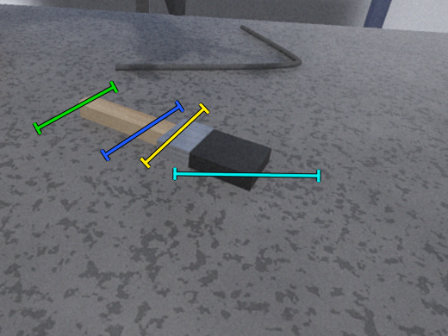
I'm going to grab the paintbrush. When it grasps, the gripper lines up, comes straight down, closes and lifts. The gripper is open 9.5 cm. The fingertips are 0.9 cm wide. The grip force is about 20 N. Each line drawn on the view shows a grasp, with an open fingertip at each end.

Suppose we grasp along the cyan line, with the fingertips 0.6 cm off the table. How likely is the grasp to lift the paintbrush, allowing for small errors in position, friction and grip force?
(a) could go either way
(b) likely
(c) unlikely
c
